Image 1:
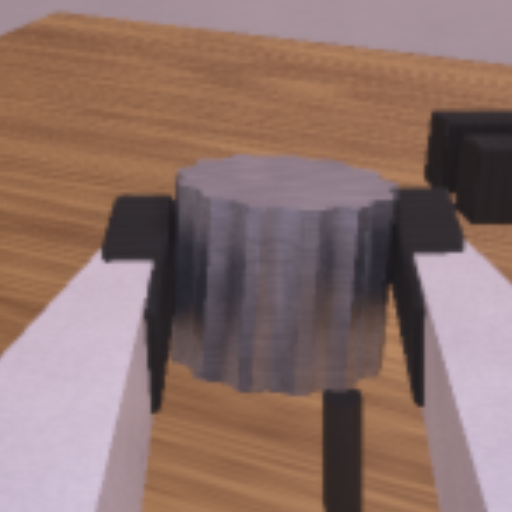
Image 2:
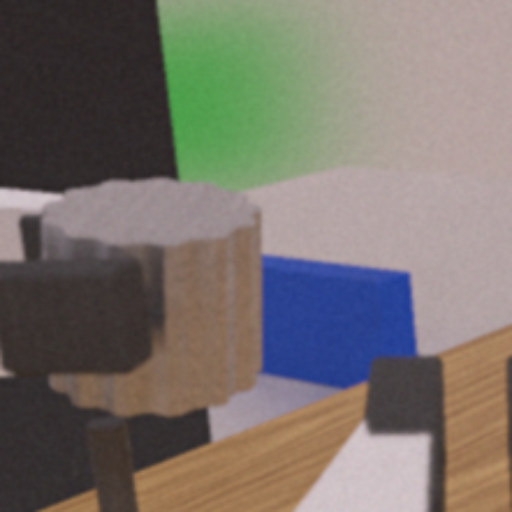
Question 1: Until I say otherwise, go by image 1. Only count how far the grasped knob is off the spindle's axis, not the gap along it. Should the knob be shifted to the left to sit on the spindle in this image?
No

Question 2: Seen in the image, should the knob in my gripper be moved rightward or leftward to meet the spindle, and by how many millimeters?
Rightward, 8.5 mm

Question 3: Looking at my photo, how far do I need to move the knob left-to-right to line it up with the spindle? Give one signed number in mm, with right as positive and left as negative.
+8.5 mm

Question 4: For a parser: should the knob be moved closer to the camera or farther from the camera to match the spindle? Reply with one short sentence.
It should be moved closer to the camera.

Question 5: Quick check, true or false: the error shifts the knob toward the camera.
False

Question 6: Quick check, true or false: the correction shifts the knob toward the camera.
True

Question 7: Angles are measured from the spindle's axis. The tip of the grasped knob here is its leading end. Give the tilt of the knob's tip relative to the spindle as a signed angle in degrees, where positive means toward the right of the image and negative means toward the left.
-5°

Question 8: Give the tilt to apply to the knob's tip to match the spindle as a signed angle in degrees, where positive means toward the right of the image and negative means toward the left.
+5°

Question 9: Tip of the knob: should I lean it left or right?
Right.

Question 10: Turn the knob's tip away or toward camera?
away

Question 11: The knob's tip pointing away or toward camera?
toward
